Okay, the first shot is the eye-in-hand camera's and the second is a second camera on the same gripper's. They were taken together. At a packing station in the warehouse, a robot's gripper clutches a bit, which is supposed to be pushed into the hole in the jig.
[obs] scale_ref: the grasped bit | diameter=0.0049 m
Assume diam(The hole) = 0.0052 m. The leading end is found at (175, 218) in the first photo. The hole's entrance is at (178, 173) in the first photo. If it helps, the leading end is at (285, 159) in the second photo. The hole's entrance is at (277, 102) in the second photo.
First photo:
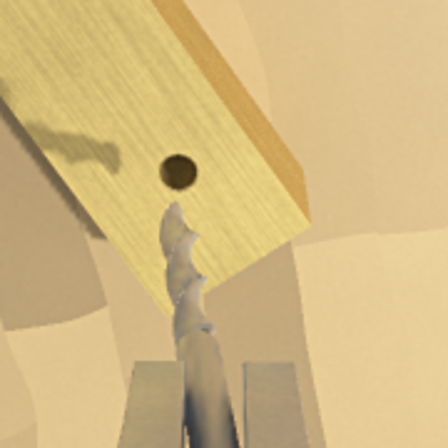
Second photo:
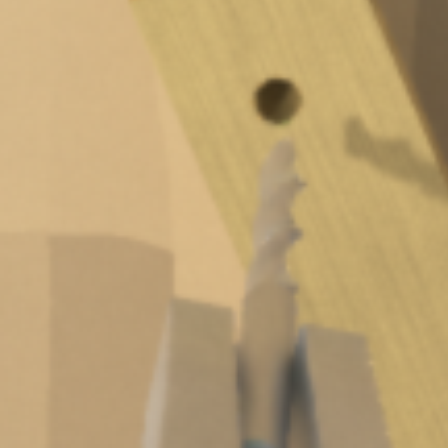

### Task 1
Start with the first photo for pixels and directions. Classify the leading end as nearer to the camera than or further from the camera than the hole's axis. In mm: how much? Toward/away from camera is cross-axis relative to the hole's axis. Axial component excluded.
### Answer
0.1 mm further
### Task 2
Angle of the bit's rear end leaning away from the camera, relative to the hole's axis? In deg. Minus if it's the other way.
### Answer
1
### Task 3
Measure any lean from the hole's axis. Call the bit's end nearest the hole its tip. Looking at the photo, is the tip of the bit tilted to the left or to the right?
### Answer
To the left.
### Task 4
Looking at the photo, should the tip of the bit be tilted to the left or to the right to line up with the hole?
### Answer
To the right.
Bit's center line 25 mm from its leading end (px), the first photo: (190, 307)
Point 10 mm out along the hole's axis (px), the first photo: (176, 200)
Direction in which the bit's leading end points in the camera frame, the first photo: [-0.10, -0.25, 0.96]
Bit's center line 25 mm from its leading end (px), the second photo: (274, 260)
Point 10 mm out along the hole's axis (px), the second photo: (282, 138)
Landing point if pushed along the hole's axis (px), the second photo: (277, 101)
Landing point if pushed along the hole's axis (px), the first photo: (178, 173)
